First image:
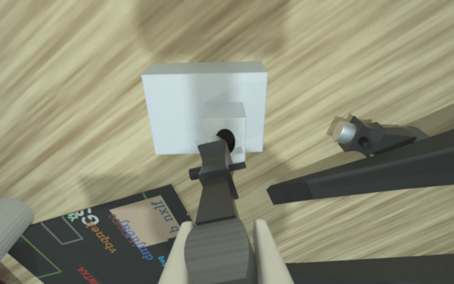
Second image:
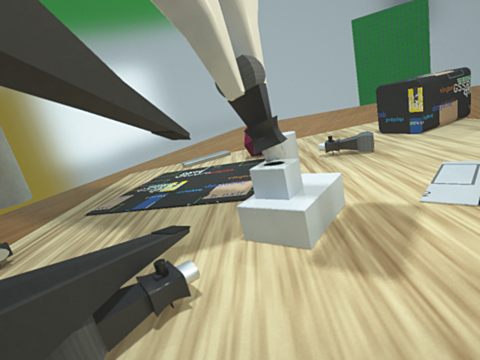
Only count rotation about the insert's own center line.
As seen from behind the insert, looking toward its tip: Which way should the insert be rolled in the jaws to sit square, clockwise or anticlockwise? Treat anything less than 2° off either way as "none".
clockwise
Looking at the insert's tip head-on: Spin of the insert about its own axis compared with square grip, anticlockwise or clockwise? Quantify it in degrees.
clockwise, 12°
